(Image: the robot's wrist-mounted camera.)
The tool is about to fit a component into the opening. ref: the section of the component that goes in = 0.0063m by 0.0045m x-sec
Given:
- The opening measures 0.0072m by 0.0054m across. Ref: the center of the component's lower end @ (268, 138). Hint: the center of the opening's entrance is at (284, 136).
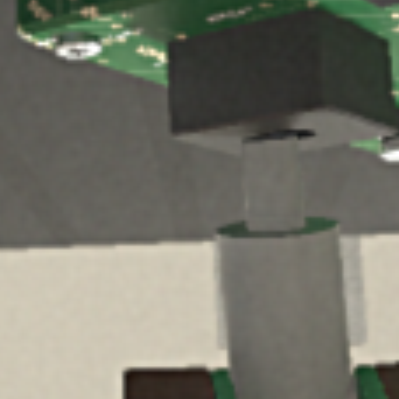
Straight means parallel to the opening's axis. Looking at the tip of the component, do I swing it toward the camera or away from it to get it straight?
Away
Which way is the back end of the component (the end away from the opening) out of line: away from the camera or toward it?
Away from the camera
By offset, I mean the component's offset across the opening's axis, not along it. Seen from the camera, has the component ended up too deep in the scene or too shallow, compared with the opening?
Too shallow
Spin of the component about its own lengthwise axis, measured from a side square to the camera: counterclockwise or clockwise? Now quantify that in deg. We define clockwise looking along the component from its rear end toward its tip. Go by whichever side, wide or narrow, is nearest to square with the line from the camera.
Can't tell exactly from this view: somewhere between 1° clockwise and 28° counterclockwise. I'd look again from closer, or from another side.
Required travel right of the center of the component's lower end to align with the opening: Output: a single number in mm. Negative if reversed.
1.7
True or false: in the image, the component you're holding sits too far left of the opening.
True
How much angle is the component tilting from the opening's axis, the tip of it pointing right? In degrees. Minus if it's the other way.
-1
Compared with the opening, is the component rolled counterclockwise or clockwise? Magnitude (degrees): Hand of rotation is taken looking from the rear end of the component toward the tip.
Unclear from this view: probably between 31° clockwise and 3° clockwise. A closer look or another angle would help.
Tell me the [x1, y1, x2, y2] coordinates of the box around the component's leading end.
[239, 134, 297, 141]
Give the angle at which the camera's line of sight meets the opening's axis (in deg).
78
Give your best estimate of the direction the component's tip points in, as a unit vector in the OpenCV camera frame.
[-0.10, -0.99, -0.06]
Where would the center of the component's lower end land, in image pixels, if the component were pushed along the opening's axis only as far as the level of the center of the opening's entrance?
(267, 130)
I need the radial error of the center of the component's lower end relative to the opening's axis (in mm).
4.0
